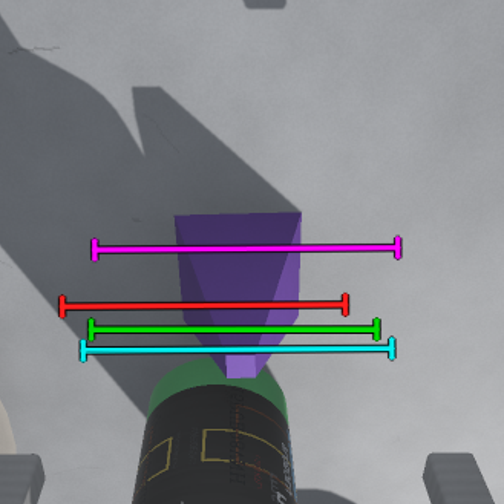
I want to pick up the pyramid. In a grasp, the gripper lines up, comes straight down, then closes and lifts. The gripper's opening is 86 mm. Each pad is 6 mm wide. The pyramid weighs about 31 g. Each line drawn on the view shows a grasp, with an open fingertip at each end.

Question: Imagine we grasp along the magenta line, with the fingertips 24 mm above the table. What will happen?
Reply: The fingers miss it, and close on air.
